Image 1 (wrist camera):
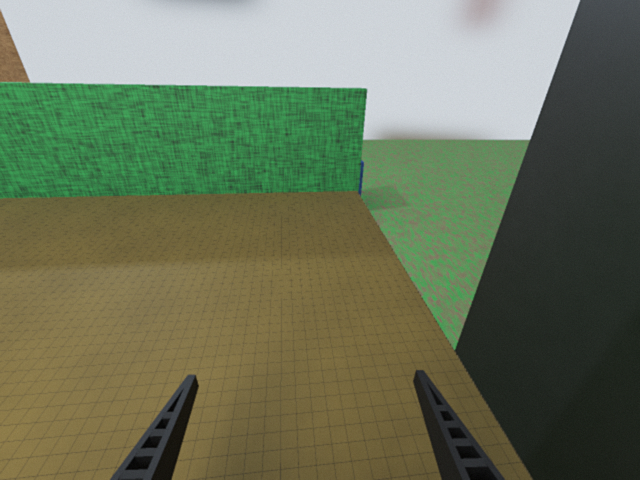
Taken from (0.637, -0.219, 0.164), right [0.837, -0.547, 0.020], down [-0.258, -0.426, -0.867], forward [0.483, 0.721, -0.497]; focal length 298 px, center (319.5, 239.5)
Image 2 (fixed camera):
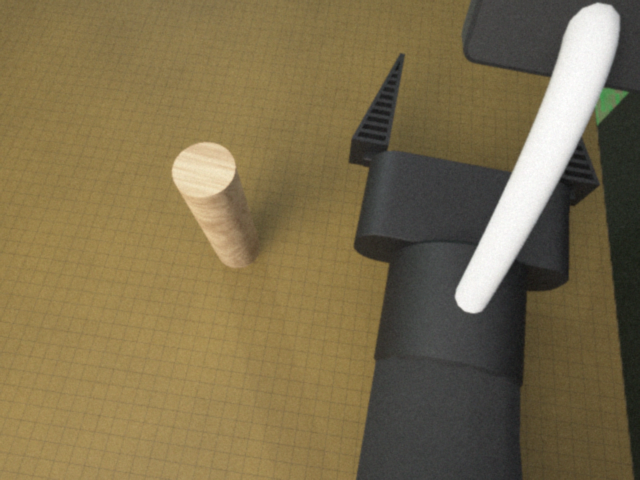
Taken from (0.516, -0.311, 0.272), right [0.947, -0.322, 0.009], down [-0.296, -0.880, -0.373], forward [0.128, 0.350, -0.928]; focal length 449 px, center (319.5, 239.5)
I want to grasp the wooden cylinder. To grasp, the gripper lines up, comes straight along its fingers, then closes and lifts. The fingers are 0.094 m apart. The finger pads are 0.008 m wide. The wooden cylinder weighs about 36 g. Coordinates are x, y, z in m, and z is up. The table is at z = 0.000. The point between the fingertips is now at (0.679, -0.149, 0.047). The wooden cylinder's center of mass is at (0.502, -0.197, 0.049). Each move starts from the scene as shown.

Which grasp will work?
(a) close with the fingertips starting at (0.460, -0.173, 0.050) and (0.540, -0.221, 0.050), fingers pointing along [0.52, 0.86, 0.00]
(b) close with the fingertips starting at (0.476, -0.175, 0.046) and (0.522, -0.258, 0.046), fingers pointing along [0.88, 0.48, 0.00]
(a)

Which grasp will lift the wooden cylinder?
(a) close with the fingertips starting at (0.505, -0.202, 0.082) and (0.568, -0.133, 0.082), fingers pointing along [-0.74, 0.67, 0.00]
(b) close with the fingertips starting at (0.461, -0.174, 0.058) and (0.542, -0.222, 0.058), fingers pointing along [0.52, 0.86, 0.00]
(b)

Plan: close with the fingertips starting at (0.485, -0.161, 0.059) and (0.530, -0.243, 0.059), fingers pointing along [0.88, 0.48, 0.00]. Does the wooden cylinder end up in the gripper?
Yes.
